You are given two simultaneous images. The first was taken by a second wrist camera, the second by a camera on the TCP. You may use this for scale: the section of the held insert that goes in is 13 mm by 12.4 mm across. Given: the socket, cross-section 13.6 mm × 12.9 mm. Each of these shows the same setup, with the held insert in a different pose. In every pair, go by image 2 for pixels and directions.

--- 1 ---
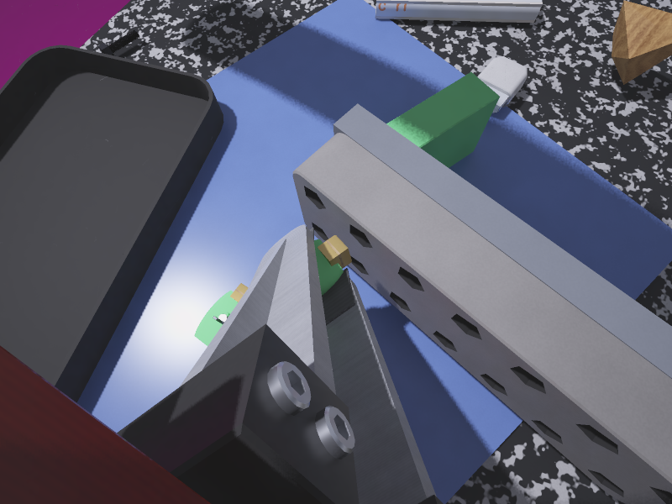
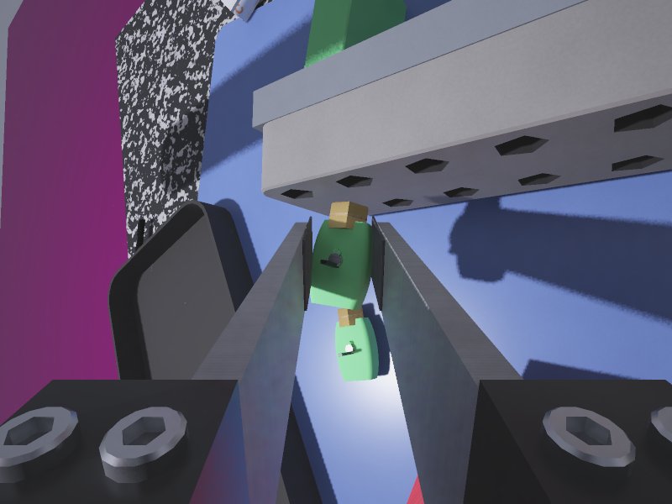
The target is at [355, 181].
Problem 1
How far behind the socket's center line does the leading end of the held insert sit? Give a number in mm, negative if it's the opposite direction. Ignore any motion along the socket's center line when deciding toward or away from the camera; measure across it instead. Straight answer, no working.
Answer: +1
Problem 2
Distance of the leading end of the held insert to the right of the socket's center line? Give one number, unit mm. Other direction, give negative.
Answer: -2
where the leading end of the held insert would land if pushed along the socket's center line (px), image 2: [350, 182]
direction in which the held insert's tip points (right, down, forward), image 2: [0.15, -0.98, 0.11]

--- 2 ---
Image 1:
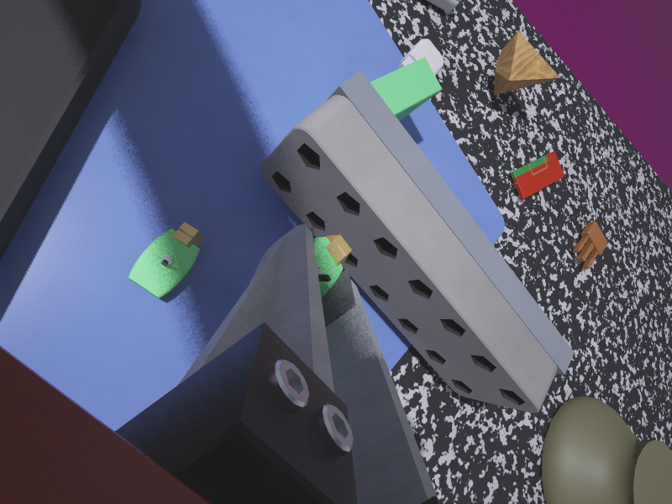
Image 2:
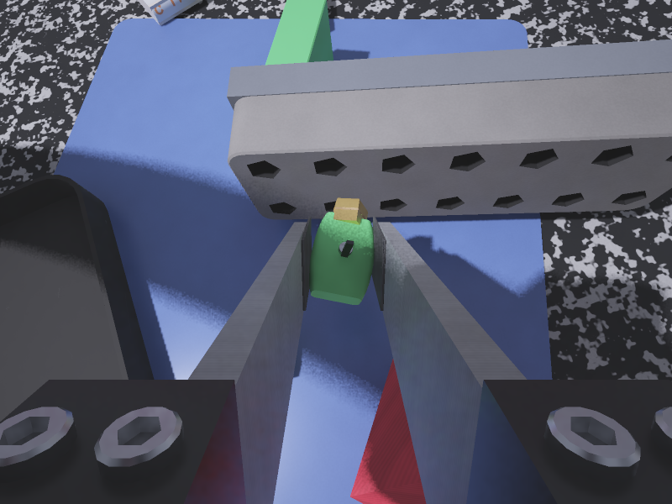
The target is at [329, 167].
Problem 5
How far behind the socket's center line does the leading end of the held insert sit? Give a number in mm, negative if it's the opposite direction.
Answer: -6
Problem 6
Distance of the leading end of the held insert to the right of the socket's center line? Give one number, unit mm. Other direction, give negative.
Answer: +8
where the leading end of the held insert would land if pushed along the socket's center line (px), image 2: [349, 159]
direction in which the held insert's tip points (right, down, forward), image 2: [0.15, -0.89, 0.44]

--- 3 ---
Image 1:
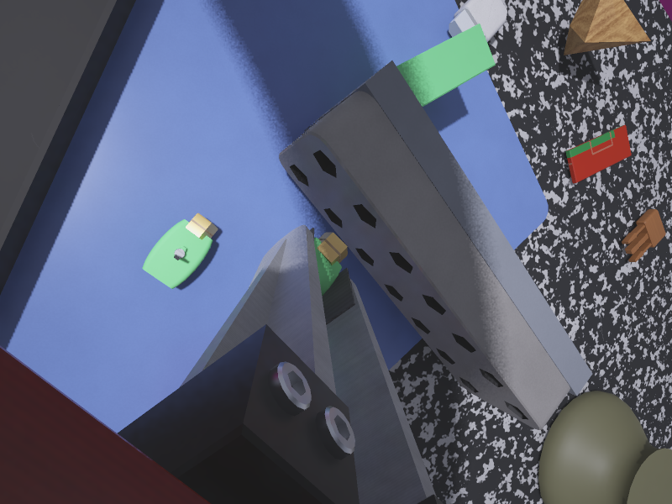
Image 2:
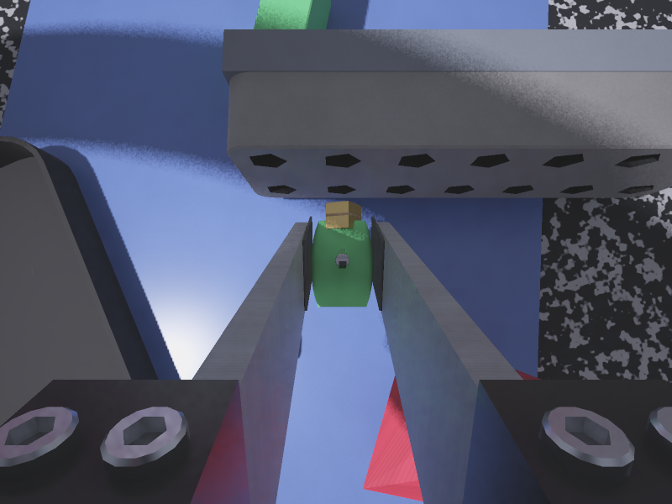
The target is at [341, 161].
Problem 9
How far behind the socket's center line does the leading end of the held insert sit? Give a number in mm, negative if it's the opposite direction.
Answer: 0
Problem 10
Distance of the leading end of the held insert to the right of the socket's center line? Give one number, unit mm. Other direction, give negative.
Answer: 0
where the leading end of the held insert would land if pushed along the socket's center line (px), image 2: [341, 161]
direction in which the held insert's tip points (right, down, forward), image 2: [0.00, -0.99, 0.13]

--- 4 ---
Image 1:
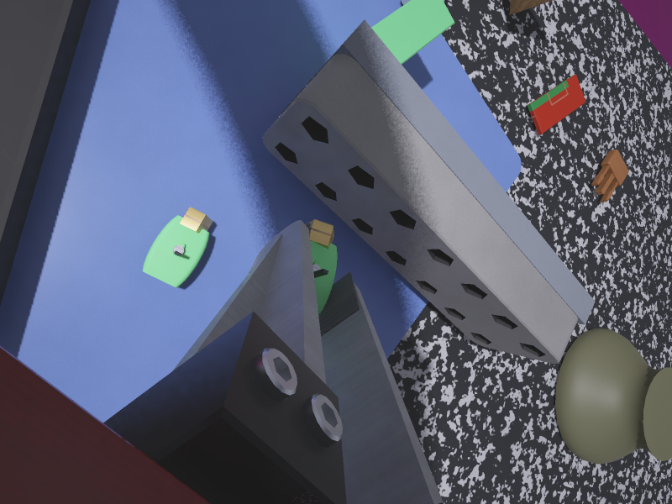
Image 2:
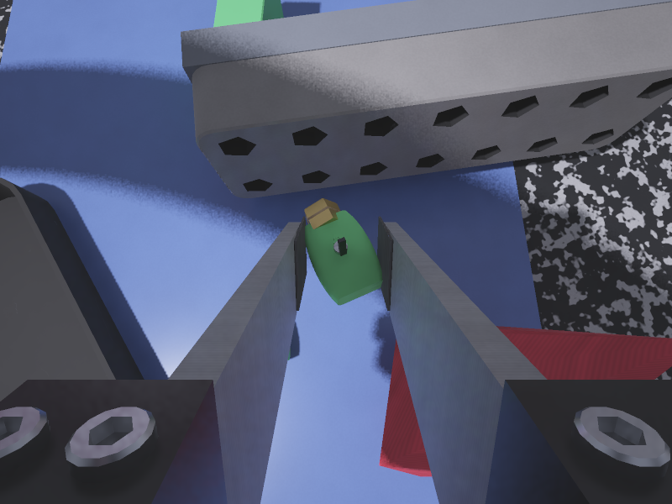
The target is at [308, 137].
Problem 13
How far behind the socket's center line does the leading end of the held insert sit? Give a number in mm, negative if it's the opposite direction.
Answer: +5
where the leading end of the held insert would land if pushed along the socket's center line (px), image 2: [309, 143]
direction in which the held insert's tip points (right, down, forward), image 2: [-0.40, -0.82, 0.41]
